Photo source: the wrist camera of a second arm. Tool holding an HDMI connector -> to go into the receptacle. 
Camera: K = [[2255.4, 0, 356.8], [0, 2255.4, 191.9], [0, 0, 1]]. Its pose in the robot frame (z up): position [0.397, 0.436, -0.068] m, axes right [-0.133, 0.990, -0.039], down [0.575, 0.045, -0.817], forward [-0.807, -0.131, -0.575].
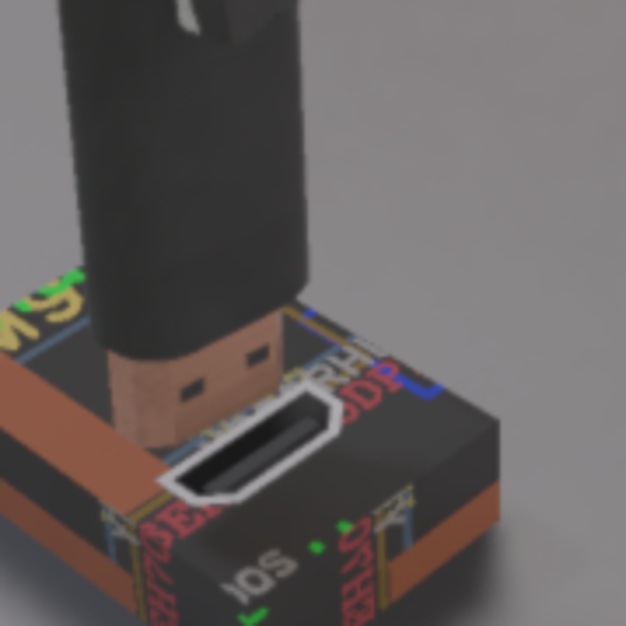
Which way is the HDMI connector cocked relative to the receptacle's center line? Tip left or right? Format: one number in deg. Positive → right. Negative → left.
-1

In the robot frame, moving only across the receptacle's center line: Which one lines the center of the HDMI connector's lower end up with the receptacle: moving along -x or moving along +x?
-x

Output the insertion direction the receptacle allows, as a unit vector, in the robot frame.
[0.00, 0.00, -1.00]

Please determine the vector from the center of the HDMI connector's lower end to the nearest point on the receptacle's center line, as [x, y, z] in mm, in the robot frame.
[-3.8, 2.9, 0.0]

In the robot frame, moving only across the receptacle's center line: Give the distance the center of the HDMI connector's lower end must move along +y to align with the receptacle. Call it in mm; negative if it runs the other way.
+3

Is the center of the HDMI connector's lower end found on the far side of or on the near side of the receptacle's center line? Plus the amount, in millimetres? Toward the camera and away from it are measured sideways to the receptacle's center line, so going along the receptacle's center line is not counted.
near side, 3 mm

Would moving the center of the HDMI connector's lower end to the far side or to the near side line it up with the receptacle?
far side

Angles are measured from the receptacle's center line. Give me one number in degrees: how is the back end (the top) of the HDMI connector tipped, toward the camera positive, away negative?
-5°

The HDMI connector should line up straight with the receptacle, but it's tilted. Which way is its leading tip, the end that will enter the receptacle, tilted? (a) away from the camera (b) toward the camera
b

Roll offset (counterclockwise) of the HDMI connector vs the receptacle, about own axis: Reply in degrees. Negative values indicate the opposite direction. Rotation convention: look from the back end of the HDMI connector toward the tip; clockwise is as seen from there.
-2

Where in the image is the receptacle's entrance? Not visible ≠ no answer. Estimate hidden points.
(261, 447)

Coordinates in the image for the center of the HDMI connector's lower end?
(209, 408)

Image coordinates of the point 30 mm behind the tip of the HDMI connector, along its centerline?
(184, 46)

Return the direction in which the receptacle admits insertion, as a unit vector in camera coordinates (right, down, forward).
[0.04, 0.82, 0.58]

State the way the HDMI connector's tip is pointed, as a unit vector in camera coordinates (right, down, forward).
[0.02, 0.86, 0.50]

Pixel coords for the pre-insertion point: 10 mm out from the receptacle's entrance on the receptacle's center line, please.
(253, 347)

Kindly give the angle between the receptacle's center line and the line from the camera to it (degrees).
49°

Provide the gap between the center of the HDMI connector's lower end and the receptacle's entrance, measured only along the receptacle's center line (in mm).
7 mm

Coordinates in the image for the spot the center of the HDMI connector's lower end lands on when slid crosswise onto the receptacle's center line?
(255, 377)

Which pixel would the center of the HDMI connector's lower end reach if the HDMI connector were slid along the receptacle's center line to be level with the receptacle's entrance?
(216, 479)

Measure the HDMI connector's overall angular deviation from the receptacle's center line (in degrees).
5°
